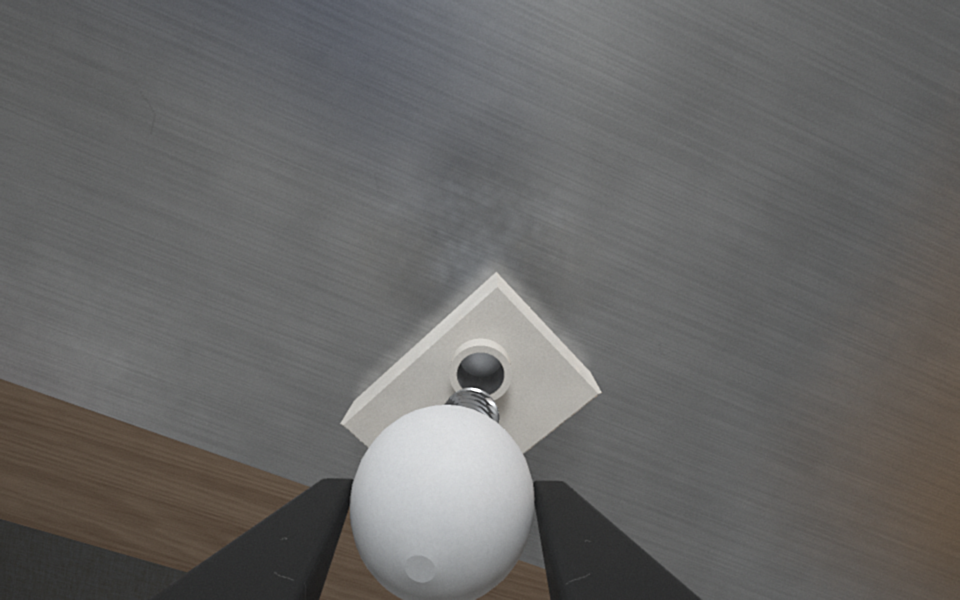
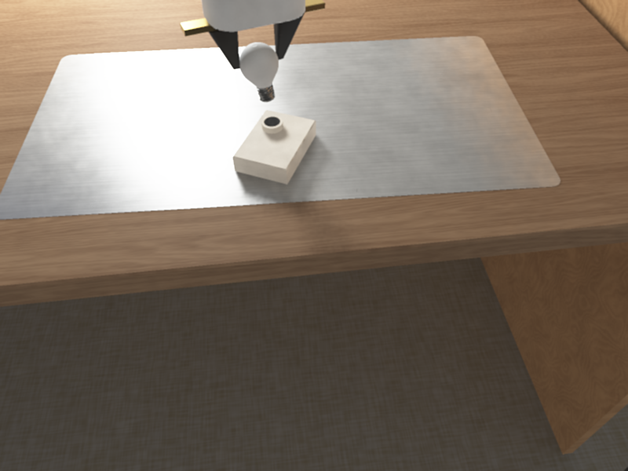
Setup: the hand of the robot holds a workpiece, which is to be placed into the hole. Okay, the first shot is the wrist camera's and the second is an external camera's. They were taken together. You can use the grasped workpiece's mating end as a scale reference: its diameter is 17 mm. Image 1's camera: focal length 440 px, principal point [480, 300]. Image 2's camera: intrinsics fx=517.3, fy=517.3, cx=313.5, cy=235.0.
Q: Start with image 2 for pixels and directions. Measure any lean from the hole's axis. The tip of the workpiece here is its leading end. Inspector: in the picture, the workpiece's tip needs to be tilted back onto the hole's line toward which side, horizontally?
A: Left
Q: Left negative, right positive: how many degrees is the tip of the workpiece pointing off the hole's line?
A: 7°
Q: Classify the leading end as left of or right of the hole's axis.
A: Left
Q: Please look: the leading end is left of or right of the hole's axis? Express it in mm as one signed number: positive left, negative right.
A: 2.6
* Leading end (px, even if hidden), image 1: [471, 413]
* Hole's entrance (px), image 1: [480, 374]
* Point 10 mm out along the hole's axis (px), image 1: [480, 387]
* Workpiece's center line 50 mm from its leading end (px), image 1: [431, 535]
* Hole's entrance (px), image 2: [272, 121]
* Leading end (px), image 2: [267, 97]
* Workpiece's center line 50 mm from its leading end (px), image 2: [256, 53]
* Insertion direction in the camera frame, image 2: [0.01, 0.65, 0.76]
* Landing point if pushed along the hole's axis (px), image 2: [269, 121]
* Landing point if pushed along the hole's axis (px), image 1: [474, 371]
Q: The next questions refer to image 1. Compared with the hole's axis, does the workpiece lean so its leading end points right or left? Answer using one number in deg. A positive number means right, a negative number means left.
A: 7
